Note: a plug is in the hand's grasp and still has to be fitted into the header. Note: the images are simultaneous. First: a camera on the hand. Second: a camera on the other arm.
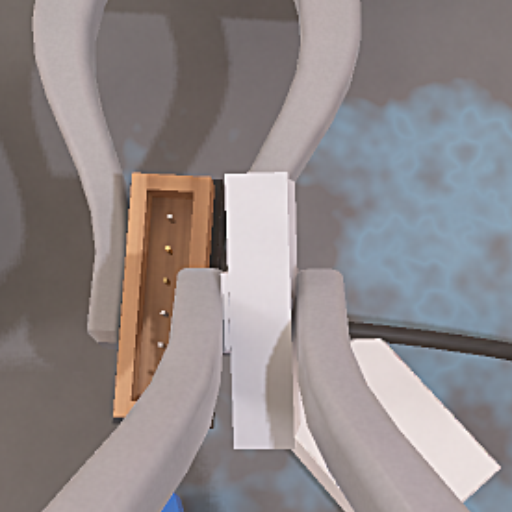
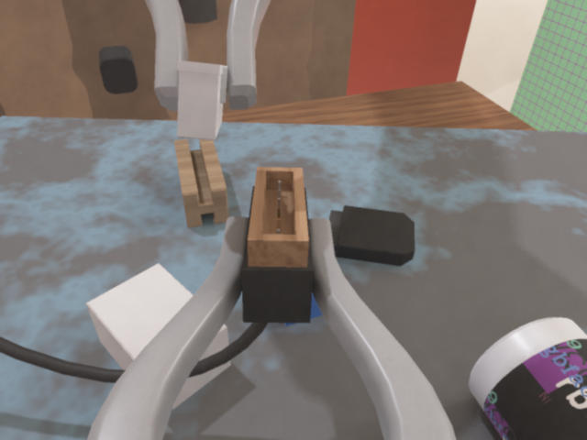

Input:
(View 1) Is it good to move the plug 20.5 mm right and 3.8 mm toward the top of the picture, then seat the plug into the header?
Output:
Not yet. That move goes the wrong way. Tilt the plug's back end 4.8° right and 11.8° toward the top of the picture, pivoting on its leading end. Turn it 4.3° clockwise, as seen from its back end. Move the plug 20.5 mm left and 3.8 mm toward the top of the picture. Then slide it straight in.
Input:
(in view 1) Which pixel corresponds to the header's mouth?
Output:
(162, 294)
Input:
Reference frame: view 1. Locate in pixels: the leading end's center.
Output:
(272, 303)
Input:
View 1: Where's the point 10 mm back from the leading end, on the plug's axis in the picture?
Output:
(265, 308)
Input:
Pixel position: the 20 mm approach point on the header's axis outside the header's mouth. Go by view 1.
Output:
(145, 279)
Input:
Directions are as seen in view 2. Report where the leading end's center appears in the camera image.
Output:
(202, 129)
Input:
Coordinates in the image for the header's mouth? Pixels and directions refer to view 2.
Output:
(279, 198)
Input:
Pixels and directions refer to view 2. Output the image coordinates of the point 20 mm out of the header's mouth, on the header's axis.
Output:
(280, 130)
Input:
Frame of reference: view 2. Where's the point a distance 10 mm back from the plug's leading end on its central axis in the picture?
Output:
(204, 90)
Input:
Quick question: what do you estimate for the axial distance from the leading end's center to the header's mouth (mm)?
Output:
18.9
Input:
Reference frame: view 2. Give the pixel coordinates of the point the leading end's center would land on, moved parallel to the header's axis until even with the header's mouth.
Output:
(206, 192)
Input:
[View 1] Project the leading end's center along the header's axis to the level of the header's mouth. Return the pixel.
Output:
(274, 315)
